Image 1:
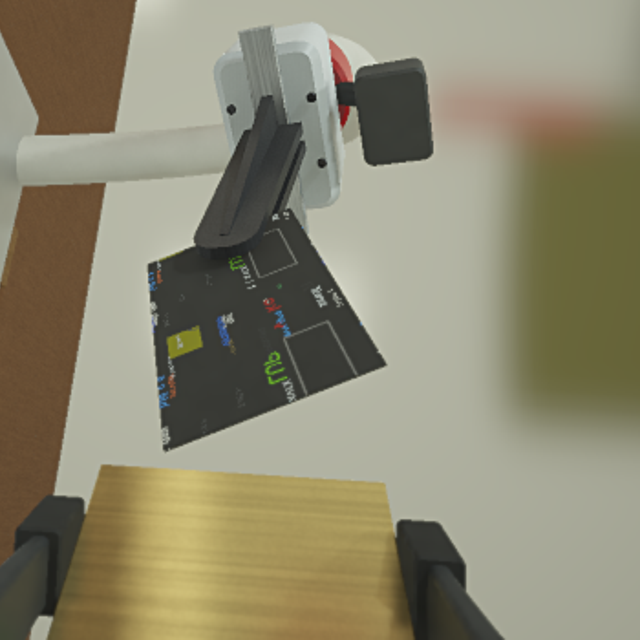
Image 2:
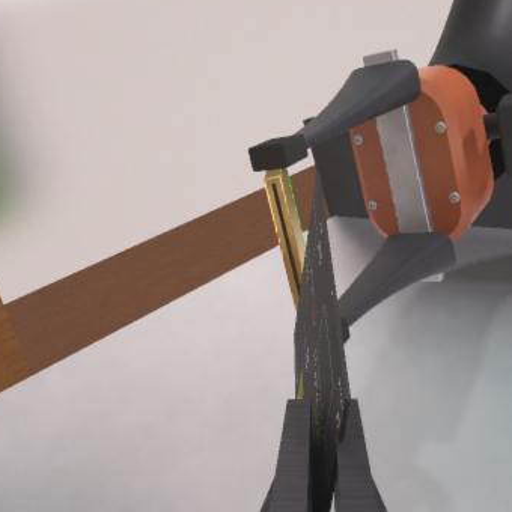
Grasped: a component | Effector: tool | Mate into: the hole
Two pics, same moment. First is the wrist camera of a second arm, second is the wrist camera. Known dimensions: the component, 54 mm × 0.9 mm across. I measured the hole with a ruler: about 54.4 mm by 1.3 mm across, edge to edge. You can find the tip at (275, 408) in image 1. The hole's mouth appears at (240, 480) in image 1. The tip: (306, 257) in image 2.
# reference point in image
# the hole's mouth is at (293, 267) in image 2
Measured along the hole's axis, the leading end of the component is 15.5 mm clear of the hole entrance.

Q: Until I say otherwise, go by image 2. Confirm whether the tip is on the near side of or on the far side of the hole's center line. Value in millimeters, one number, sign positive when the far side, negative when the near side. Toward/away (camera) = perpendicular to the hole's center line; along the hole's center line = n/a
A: -8
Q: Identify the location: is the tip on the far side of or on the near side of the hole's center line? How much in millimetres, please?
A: Near side, 8 mm
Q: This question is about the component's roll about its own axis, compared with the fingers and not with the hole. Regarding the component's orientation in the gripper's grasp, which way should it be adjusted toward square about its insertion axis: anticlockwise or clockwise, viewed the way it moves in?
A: Anticlockwise
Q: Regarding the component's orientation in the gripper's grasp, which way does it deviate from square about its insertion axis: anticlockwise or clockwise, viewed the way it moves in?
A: Clockwise
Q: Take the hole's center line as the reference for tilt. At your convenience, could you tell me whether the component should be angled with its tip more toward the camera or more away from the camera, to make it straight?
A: Away
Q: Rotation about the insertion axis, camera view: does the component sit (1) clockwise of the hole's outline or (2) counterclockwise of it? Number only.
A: 1
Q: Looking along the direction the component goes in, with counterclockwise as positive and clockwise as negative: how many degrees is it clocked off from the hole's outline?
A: -20°
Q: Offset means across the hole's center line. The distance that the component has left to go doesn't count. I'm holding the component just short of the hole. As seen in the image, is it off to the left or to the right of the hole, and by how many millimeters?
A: To the right, 4 mm
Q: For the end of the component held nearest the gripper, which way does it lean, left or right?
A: right
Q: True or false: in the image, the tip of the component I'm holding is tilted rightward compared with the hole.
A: False
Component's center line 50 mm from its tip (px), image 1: (236, 291)
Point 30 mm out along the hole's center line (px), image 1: (246, 381)
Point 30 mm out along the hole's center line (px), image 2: (292, 303)
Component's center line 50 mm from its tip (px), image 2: (314, 377)
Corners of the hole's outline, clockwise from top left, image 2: (272, 187), (276, 186), (314, 343), (310, 344)
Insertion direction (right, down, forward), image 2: [-0.02, -0.14, 0.99]
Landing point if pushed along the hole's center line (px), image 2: (305, 241)
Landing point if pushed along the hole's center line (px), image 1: (275, 463)
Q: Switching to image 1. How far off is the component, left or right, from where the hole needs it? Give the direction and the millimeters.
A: 7 mm right
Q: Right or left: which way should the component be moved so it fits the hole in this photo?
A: left
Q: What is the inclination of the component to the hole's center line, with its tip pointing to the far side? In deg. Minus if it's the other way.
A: -1
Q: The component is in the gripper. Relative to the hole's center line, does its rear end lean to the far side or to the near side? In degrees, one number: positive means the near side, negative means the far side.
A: -1
